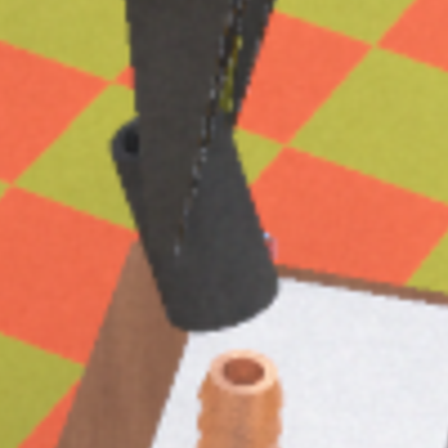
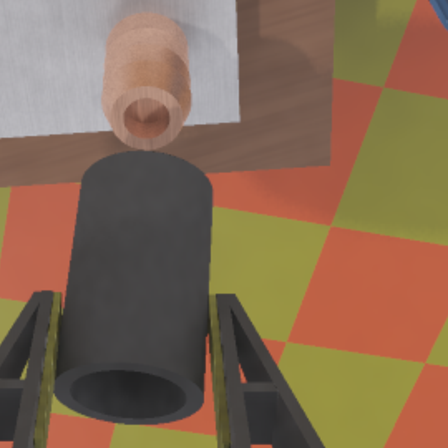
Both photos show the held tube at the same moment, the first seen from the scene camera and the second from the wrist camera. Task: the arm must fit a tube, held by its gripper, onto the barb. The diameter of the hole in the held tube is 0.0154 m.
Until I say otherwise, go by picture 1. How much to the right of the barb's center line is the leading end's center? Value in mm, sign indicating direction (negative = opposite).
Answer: -4
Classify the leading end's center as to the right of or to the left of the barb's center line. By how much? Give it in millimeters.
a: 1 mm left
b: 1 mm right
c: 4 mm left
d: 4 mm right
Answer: c
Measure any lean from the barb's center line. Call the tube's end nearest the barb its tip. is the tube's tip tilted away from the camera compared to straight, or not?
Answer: no
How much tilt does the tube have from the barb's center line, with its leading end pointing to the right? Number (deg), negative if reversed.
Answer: 19
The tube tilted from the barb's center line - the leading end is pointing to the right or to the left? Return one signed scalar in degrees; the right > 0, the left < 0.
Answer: 19
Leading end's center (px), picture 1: (224, 301)
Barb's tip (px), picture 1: (243, 371)
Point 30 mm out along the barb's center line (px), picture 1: (251, 234)
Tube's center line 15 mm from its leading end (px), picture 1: (198, 225)
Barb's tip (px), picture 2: (146, 118)
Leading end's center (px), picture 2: (147, 189)
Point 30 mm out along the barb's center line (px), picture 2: (146, 229)
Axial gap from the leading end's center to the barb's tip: 15 mm
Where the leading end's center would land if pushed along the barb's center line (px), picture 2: (147, 139)
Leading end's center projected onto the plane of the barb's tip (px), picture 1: (220, 366)
